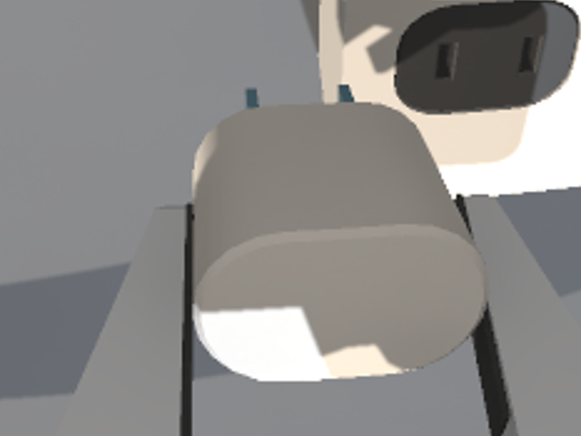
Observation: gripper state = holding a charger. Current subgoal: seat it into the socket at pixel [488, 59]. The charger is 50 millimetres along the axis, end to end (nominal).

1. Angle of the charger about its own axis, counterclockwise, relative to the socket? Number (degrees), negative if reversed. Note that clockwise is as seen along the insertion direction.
-1
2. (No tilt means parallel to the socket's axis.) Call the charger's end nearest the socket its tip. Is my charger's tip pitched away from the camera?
Yes.
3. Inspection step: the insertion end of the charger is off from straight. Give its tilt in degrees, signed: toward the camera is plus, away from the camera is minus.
-21°
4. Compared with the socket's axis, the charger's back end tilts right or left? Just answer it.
Right
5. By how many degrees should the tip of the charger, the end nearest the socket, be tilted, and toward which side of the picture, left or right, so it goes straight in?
6° to the right
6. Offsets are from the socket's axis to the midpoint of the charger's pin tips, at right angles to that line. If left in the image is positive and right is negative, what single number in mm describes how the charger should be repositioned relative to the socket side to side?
-27.9 mm
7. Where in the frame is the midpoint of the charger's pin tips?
(297, 106)
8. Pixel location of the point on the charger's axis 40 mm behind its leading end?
(332, 258)
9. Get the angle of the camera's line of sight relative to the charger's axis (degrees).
24 degrees
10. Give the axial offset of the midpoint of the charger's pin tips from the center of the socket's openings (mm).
6.7 mm
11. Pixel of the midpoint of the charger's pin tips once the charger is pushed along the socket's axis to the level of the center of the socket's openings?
(294, 73)
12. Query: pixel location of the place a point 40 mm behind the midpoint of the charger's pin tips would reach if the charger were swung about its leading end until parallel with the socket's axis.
(316, 354)
